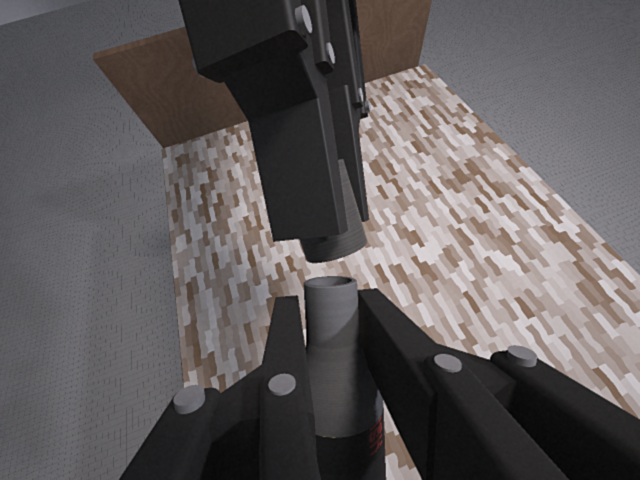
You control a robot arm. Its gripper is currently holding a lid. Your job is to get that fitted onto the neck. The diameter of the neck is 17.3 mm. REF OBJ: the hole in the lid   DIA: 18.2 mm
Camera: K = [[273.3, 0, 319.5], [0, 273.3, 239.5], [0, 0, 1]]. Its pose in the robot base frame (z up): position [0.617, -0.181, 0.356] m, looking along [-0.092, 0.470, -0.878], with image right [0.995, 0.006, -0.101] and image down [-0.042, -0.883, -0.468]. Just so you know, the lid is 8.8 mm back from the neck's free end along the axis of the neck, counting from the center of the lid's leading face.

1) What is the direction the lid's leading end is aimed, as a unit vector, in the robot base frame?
[0.25, -0.74, -0.63]

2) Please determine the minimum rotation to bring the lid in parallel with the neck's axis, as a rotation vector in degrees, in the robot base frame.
[-9, 8, -12]

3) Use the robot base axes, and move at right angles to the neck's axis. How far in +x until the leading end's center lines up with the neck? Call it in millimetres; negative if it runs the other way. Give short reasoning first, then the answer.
Move right ≈ -2.7 mm, along [1.00, 0.02, -0.04]
Move away from the camera ≈ -9.1 mm, along [-0.05, 0.52, -0.85]
x: -2.7 × 1.0 + -9.1 × -0.05 = -2.2 mm
Final answer: -2.2

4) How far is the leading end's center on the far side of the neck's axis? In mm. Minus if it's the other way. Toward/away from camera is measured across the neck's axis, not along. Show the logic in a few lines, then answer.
Leading end at (336, 250), neck at (330, 280)
Gap along the axis ≈ 8.8 mm
Pushed straight on, it lands at (337, 275)
Its miss has a component of 5.2 px away from the camera
Scale that way ≈ 0.57 px/mm
Offset = 5.2 / 0.57 = 9.1 mm
Final answer: +9.1

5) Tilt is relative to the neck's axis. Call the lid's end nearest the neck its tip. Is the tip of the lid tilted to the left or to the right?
The tip is tilted to the right.

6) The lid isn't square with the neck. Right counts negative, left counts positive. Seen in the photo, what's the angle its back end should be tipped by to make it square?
-15°

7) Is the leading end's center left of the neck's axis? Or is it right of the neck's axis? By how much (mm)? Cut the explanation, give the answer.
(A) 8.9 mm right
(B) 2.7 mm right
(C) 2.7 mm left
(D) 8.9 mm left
B

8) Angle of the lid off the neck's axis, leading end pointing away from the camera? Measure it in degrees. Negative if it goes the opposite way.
+9

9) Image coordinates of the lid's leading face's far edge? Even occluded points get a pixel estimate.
(334, 244)

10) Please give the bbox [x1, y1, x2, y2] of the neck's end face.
[303, 275, 356, 286]

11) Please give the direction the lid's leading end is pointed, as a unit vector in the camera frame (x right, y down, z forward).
[0.31, 0.93, 0.18]

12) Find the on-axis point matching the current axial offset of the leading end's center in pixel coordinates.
(328, 253)
